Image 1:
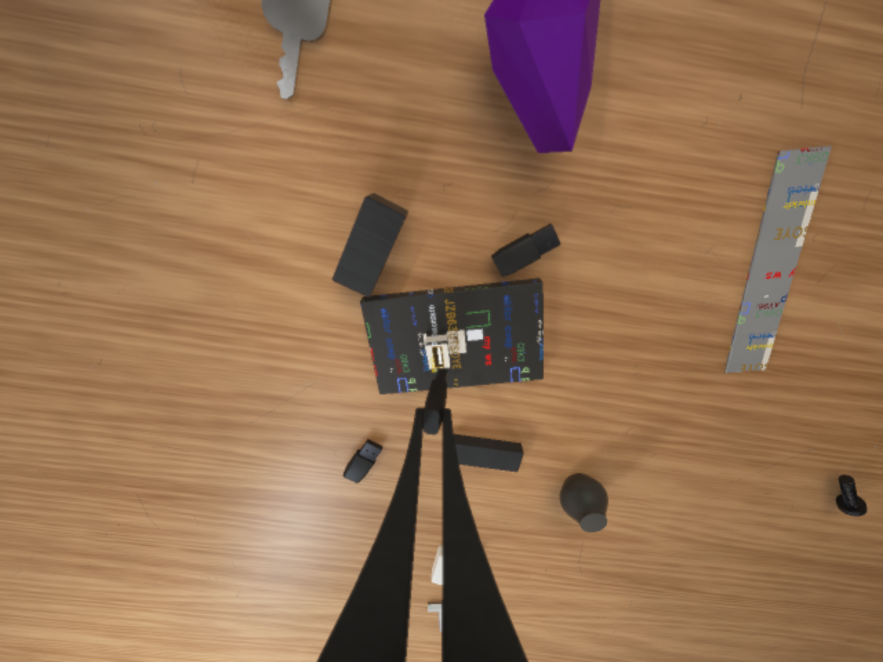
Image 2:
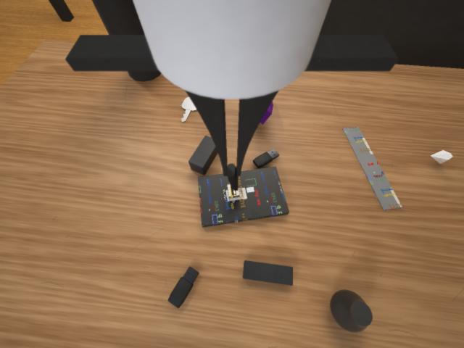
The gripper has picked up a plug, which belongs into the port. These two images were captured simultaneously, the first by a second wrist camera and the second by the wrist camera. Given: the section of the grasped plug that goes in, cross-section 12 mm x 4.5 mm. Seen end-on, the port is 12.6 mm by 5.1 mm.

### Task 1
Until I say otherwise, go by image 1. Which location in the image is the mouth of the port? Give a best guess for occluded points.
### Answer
(438, 357)
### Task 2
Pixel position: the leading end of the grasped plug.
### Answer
(442, 378)
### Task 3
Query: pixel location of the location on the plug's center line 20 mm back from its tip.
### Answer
(436, 401)
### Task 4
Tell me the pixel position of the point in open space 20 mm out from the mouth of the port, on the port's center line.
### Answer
(437, 376)
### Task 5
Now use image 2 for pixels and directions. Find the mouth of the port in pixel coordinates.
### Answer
(233, 190)
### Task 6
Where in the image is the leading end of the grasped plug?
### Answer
(235, 185)
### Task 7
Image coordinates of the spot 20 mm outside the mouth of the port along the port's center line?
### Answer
(233, 182)
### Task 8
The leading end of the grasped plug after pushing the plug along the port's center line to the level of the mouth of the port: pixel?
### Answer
(235, 191)
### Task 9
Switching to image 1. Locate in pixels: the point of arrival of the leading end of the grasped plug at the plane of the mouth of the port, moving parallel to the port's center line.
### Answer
(442, 361)
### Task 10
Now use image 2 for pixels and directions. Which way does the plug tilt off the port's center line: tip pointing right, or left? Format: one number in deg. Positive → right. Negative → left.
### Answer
8
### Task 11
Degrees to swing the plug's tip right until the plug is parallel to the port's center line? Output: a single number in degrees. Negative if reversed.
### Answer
-8
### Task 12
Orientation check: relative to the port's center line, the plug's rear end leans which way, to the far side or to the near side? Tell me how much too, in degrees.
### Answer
1° to the near side
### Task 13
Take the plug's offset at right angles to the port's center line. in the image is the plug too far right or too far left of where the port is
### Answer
too far right
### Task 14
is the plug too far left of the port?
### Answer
no
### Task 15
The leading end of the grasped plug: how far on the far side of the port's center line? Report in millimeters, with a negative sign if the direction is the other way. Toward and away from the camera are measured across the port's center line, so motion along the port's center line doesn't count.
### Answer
-2
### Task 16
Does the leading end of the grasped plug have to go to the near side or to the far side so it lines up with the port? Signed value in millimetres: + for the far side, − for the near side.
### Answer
2
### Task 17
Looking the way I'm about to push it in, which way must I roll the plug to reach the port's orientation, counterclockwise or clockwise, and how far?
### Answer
Counterclockwise, 9°.
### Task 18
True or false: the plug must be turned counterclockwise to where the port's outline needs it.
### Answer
True
